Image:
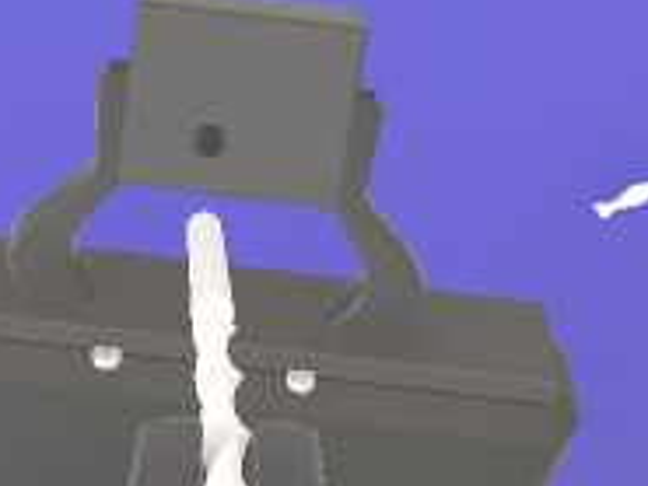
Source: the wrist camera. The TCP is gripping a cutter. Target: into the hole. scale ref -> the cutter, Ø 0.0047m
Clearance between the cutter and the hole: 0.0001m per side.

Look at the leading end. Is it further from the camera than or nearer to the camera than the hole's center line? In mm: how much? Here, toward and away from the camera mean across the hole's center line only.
further, 9.4 mm

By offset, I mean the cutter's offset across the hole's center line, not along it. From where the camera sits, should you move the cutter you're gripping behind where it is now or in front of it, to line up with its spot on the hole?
In front

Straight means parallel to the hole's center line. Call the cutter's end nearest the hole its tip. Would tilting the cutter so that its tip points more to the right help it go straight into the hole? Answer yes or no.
yes

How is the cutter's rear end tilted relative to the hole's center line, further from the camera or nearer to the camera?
nearer

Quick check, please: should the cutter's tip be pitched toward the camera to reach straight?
Yes

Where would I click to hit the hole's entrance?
(209, 141)

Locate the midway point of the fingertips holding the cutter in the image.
(228, 435)

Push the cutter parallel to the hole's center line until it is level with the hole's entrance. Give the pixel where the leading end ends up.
(206, 202)
